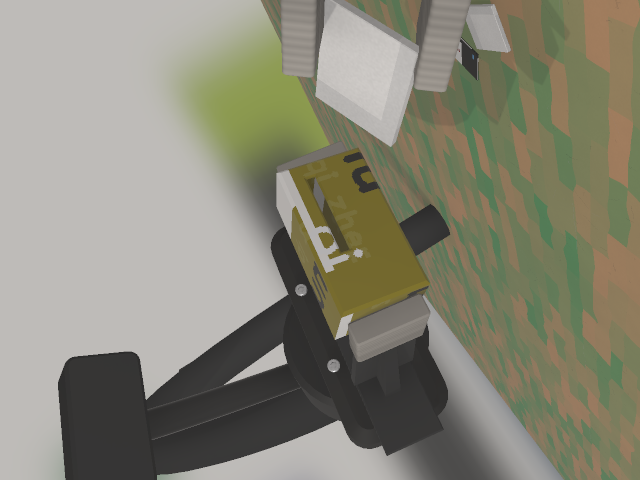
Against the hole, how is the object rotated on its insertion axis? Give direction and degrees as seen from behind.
Anticlockwise 29°
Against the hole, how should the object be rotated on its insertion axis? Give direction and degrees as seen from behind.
Clockwise 29°
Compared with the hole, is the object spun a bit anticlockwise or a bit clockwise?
anticlockwise
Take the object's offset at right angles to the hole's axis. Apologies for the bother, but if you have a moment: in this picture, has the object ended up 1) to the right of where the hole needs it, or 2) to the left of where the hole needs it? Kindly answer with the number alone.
1
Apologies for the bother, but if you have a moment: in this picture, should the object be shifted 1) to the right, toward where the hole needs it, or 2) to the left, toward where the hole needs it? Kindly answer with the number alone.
2
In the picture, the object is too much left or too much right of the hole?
Too much right
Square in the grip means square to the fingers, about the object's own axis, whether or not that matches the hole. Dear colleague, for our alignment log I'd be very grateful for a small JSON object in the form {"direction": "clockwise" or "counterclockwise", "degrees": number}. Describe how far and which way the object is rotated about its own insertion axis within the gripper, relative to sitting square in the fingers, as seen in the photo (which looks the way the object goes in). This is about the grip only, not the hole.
{"direction": "clockwise", "degrees": 31}
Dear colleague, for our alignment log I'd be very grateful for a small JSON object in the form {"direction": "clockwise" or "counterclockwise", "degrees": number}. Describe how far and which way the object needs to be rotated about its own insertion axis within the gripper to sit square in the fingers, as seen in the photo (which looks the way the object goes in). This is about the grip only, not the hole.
{"direction": "counterclockwise", "degrees": 31}
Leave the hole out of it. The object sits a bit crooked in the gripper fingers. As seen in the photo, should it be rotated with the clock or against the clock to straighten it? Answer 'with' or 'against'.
against
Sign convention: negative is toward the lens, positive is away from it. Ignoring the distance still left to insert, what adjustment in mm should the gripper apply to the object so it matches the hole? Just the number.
-15
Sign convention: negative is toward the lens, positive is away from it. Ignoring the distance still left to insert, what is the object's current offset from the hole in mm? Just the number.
15
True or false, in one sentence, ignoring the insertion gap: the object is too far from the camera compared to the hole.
True, it is too far from the camera.
